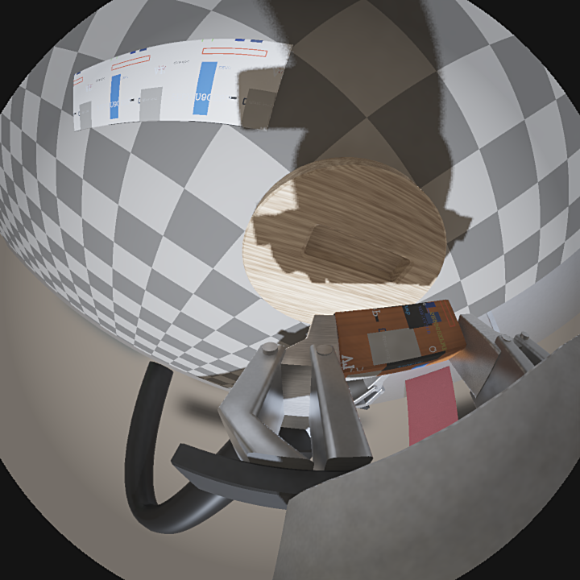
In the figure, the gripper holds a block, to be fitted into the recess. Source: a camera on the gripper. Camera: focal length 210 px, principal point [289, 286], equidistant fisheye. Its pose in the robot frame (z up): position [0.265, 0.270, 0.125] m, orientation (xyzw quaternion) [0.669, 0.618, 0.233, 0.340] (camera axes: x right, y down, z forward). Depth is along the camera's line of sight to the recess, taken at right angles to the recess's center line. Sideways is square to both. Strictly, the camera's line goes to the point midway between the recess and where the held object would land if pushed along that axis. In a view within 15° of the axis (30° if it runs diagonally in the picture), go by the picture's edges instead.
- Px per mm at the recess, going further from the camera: 1.4
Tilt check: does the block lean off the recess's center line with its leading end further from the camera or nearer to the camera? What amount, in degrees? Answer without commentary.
Nearer, 7°
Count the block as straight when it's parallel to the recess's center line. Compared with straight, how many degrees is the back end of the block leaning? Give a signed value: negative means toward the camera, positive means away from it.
+7°
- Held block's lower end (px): [392, 315]
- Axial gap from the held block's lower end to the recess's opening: 33.9 mm
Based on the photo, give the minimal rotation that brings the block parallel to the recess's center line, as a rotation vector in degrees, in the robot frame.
[7, -5, 0]
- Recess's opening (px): [360, 259]
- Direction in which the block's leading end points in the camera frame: [-0.03, -0.79, 0.62]
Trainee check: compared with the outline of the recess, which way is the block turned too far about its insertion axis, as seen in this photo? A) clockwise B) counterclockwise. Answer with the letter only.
B
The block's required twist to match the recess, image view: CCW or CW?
CW
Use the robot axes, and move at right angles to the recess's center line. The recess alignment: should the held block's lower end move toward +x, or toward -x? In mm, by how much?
-x, 4.6 mm
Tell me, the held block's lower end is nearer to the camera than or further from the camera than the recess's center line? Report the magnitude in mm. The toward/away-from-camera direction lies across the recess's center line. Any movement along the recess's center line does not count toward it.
Further, 8.1 mm
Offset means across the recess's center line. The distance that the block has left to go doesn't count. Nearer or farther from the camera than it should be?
farther
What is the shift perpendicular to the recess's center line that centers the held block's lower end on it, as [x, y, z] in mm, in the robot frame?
[-4.6, -11.8, 0.0]
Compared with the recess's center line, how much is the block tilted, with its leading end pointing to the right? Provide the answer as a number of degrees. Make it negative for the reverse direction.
-5
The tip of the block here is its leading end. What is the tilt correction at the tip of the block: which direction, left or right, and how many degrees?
Right, 5°
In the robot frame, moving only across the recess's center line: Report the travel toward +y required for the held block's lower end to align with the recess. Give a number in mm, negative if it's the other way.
-11.8
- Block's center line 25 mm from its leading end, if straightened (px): [401, 365]
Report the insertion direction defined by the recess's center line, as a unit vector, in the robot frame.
[0.00, 0.00, -1.00]
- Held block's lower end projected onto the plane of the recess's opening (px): [380, 265]
